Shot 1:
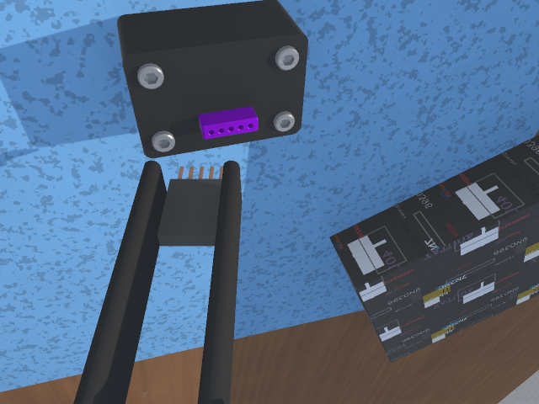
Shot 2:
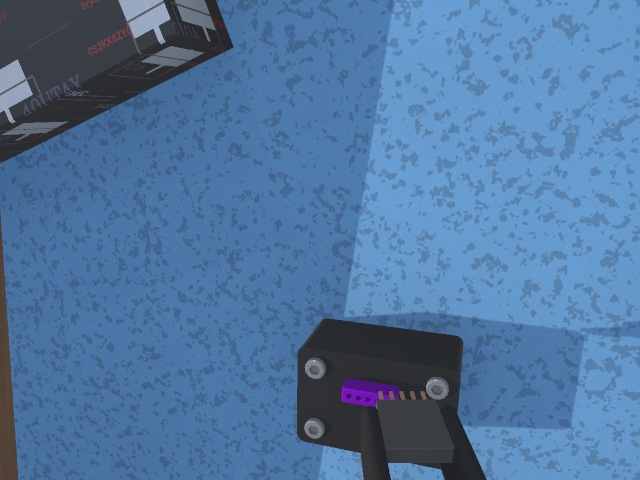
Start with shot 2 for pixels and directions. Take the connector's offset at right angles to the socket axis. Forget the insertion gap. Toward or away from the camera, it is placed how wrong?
Too much toward the camera

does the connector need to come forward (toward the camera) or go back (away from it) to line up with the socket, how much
back, 9 mm

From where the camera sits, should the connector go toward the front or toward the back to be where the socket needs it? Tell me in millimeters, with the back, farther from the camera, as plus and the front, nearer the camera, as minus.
+9 mm

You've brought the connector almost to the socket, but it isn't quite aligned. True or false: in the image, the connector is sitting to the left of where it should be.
False

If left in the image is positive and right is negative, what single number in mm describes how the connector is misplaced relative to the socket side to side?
-7 mm

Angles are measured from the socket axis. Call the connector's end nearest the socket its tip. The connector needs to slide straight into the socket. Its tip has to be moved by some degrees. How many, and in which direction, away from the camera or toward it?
4.6 degrees, toward the camera.

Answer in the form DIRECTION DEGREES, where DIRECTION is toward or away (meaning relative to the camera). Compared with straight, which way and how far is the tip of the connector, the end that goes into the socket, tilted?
away 4.6

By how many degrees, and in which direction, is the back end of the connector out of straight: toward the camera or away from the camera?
4.6°, toward the camera

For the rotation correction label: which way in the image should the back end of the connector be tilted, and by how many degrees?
Left, 16.2°

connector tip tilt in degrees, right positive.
-16.2
